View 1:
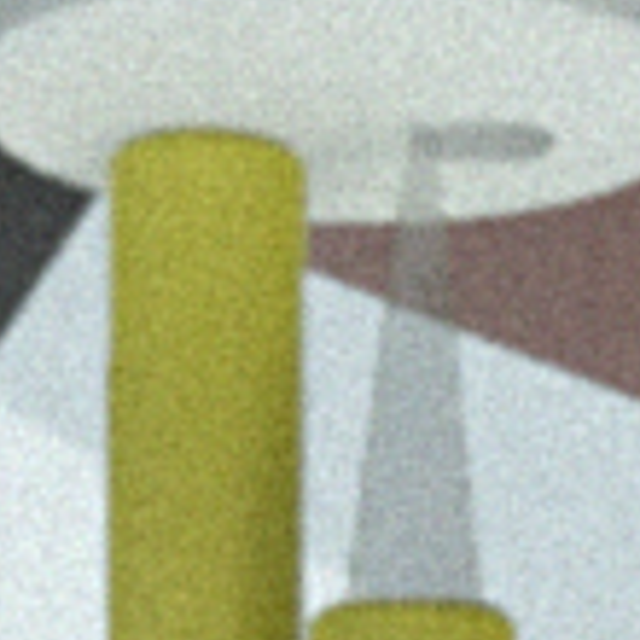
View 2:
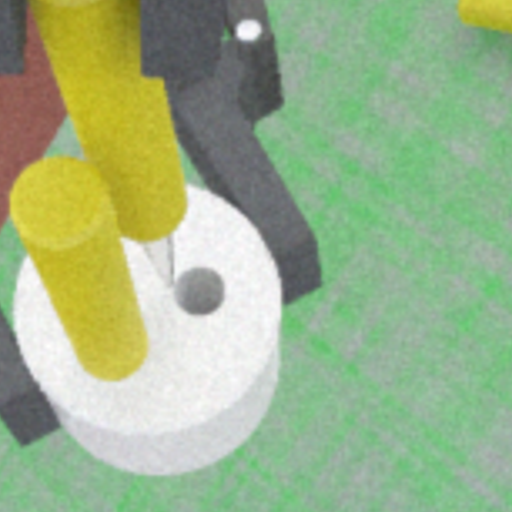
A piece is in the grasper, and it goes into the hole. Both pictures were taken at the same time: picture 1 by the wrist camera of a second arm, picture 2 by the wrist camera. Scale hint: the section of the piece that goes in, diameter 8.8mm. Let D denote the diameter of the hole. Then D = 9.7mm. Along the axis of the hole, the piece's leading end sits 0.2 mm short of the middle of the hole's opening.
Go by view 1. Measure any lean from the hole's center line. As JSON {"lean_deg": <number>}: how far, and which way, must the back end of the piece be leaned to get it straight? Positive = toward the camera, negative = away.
{"lean_deg": -3}
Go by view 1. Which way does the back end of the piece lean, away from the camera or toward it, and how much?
Toward the camera, 3 degrees.
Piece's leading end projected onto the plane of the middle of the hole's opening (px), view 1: x=422, y=124
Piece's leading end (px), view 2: x=169, y=283
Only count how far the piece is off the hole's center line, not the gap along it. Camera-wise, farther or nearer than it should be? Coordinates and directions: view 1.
Nearer
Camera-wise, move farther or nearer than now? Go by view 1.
Farther
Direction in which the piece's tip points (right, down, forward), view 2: [0.10, 0.34, 0.94]
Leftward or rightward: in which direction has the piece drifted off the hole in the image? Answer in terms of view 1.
Leftward
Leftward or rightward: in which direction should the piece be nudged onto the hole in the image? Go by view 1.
Rightward
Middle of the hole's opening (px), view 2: x=199, y=291
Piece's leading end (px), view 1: x=422, y=127
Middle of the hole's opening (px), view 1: x=485, y=142
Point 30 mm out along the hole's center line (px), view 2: x=191, y=228
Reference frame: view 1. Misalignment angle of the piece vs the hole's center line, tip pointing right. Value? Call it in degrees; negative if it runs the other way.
+1
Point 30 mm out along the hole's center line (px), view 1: x=487, y=586
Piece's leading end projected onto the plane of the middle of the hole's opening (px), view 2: x=169, y=283
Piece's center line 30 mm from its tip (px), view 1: x=414, y=579
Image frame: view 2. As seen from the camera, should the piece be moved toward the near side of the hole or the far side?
near
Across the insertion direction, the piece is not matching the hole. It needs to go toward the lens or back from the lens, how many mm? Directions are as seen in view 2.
Toward the lens, 2 mm.
